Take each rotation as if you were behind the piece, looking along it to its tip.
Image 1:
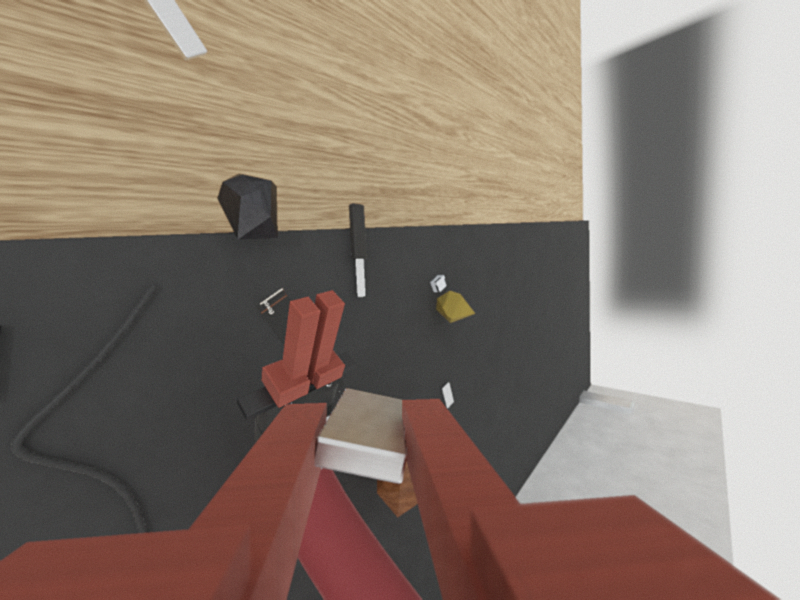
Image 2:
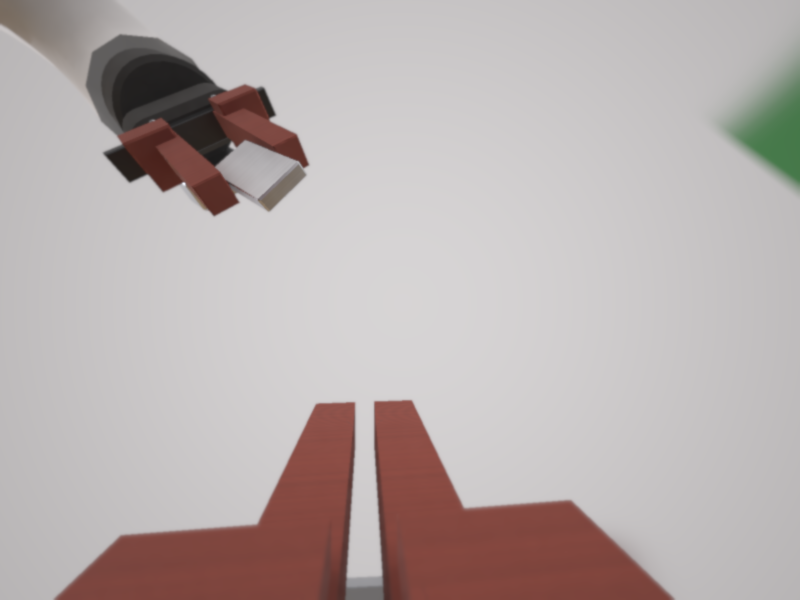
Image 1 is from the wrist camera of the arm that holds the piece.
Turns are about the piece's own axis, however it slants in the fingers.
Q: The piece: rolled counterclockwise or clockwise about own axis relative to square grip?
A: Clockwise
